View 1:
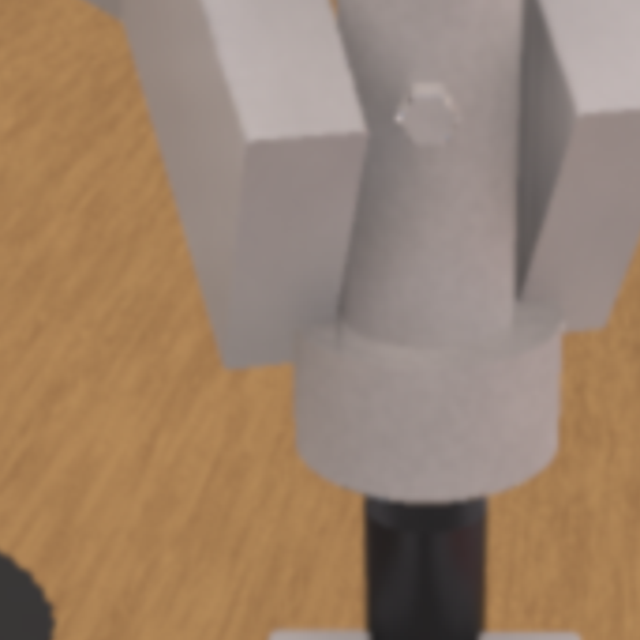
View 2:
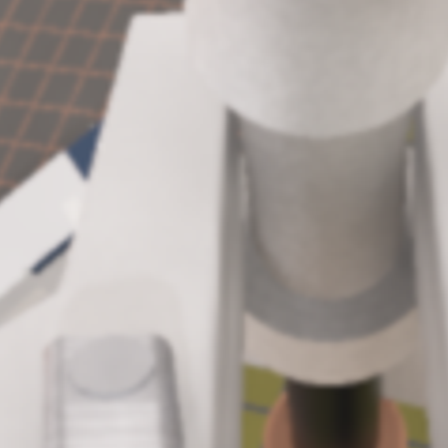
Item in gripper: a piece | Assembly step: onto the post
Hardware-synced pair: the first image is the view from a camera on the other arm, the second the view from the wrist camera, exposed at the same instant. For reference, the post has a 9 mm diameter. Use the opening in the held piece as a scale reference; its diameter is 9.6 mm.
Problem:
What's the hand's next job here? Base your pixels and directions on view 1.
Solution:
It's lined up and straight, so guide it straight on.

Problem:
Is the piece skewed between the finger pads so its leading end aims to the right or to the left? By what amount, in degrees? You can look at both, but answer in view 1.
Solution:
0°
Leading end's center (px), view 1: (426, 441)
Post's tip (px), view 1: (426, 483)
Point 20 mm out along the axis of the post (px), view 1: (428, 216)
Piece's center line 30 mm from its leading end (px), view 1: (429, 13)
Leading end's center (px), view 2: (329, 274)
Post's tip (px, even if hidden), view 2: (330, 288)
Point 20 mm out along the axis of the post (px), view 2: (327, 189)
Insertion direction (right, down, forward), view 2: [0.02, 0.55, 0.83]
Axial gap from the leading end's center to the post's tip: 3.4 mm
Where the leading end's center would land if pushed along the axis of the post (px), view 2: (330, 289)
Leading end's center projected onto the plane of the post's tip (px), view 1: (426, 483)
